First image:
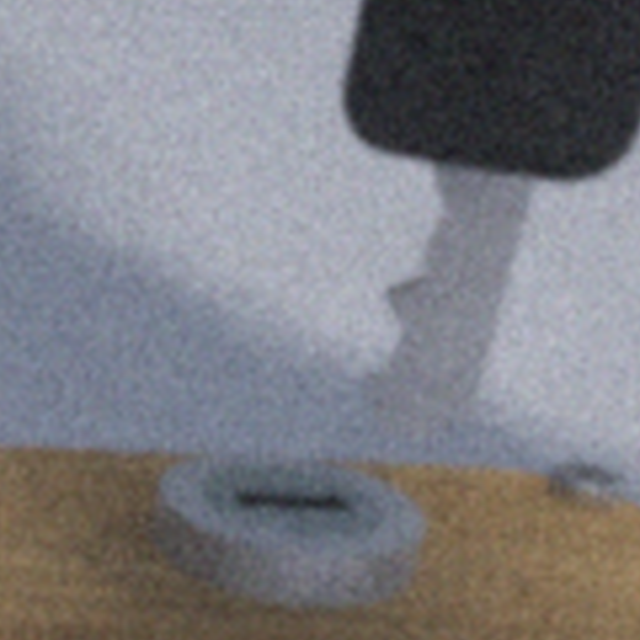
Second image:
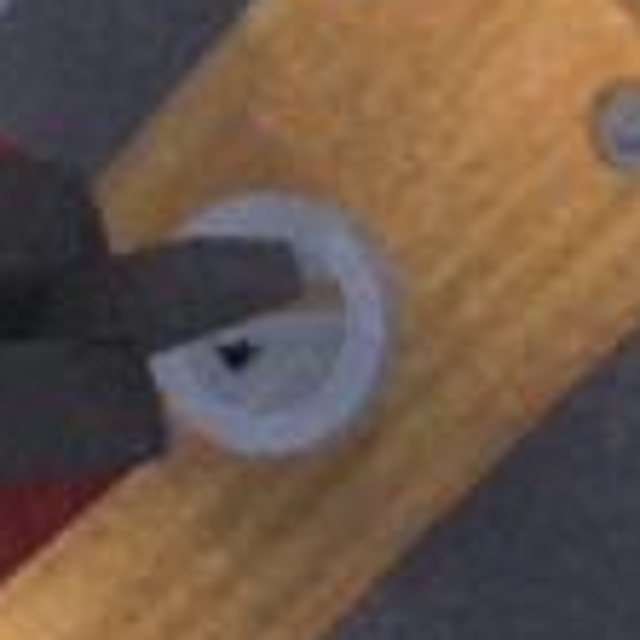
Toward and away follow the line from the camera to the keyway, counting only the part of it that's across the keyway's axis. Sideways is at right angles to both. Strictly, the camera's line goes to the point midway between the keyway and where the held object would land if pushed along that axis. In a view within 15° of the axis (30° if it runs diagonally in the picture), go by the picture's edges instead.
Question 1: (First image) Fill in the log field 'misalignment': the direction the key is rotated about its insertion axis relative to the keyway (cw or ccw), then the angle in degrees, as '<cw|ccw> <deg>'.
cw 25
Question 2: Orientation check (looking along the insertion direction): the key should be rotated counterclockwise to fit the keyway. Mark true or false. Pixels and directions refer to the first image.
True
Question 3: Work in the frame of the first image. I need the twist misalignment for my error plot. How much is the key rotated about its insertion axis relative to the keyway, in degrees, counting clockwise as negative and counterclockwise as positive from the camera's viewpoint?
-25°
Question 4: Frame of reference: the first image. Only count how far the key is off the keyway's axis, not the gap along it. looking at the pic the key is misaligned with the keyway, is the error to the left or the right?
to the right
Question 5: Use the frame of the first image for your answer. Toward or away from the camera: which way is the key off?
Toward the camera
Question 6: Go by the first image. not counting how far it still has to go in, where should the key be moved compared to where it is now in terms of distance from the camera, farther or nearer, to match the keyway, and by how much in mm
farther, 2.1 mm
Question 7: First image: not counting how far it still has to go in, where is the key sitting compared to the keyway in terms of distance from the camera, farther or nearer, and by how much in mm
nearer, 2.1 mm
